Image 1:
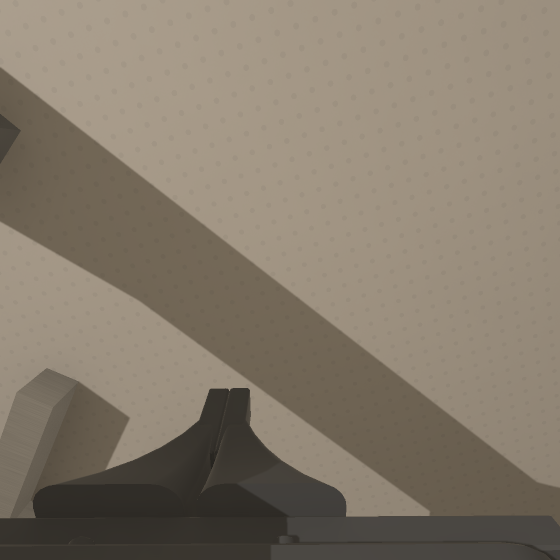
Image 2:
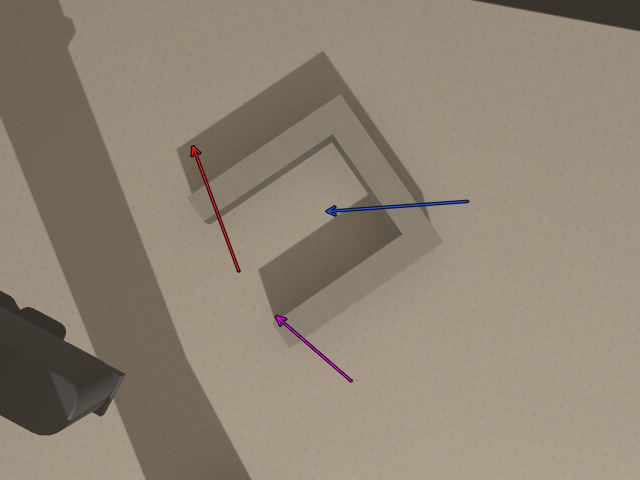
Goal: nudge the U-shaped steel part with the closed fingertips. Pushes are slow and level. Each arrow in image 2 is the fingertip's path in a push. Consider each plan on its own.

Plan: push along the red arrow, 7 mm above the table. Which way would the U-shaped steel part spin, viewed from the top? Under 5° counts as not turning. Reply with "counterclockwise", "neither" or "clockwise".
clockwise

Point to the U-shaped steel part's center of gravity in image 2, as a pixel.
(330, 210)

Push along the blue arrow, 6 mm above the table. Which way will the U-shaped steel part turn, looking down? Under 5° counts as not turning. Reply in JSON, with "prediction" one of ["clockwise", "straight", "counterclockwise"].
{"prediction": "straight"}
